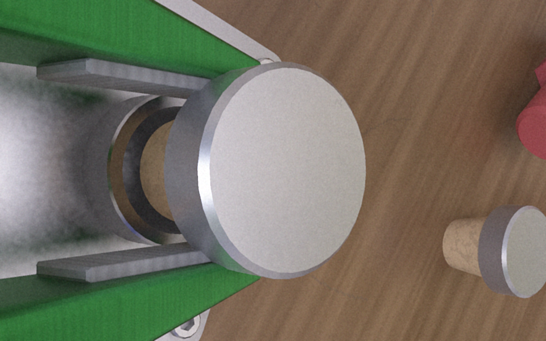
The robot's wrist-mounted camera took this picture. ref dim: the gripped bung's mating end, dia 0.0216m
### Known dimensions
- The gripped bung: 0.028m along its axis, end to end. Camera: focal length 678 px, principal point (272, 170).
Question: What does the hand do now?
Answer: It's lined up and straight, so push it straight in.

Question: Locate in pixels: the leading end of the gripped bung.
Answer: (186, 170)

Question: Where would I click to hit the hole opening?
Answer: (181, 170)

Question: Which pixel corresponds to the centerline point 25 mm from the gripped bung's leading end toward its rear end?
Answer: (279, 170)

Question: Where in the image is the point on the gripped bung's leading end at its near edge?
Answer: (139, 169)

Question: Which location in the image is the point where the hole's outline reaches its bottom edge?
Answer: (179, 234)

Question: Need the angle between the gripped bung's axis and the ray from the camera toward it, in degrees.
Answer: 31.4°

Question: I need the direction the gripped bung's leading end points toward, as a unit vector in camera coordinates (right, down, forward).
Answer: [-0.63, 0.00, 0.78]

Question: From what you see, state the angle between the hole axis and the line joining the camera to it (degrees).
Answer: 30.8°

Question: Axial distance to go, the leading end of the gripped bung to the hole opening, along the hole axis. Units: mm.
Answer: 1.5 mm

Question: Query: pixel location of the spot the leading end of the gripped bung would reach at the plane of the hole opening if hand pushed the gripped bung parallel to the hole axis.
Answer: (182, 170)
